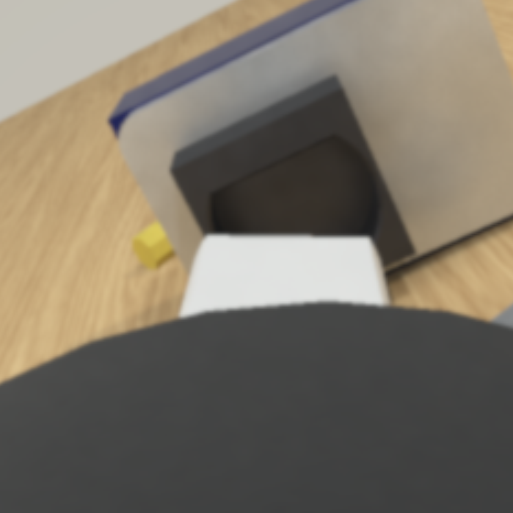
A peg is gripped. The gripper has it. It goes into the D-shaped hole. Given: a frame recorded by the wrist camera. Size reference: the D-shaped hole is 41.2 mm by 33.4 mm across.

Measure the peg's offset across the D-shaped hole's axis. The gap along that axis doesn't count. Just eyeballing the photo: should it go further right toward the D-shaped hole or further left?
It should go further right.
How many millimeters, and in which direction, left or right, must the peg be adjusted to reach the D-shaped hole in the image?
3.8 mm, right
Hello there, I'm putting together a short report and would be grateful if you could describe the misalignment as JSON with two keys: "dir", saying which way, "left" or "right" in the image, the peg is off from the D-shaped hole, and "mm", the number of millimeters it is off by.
{"dir": "left", "mm": 3.8}
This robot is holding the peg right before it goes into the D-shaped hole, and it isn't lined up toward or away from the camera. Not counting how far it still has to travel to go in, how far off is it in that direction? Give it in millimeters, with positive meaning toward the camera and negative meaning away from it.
+2.9 mm
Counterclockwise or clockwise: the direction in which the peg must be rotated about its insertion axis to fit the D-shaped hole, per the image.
counterclockwise
